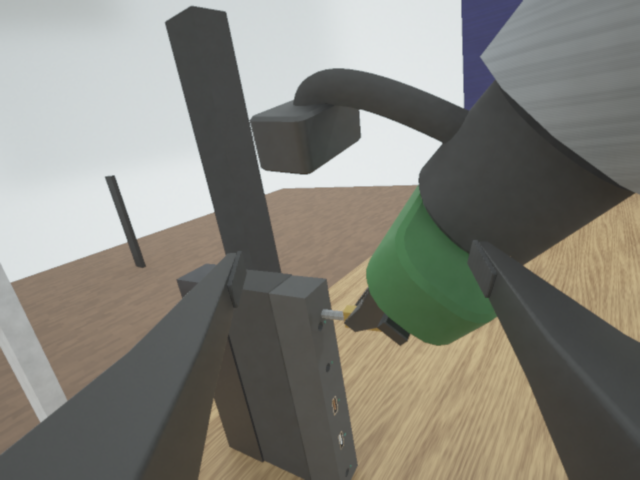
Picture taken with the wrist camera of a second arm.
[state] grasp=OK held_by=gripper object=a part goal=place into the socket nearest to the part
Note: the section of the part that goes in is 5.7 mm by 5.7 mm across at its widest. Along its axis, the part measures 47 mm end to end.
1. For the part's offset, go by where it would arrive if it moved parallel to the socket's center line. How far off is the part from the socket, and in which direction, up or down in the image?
8.4 mm up
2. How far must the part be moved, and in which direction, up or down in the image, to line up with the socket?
8.4 mm down
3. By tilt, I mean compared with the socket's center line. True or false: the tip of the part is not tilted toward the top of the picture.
True
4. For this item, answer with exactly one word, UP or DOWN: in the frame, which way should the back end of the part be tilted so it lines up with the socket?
DOWN
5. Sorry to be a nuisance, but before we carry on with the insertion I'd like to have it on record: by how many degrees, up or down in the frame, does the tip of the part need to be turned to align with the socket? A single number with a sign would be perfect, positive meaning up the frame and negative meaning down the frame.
+3.2°
